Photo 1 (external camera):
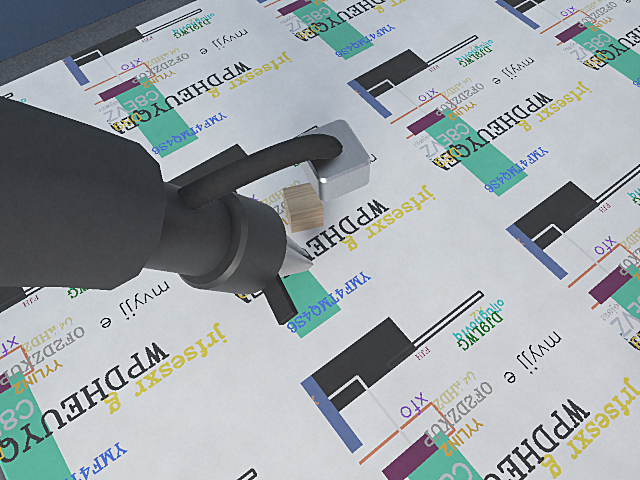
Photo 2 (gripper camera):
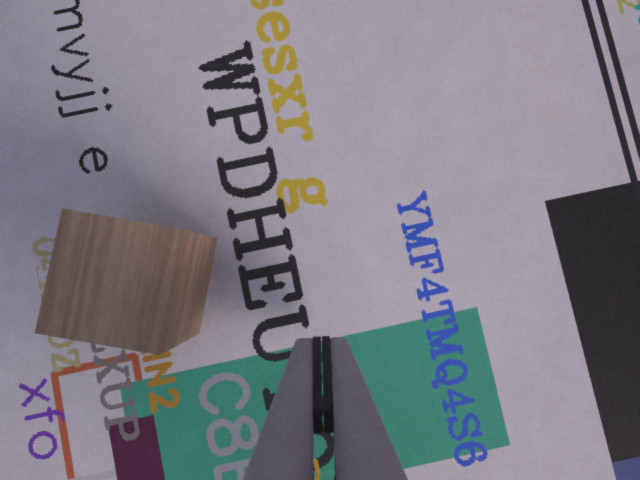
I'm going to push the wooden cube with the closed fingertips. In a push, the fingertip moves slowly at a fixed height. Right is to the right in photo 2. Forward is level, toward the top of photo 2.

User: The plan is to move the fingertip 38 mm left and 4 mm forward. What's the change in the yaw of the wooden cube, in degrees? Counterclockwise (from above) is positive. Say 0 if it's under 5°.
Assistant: -25
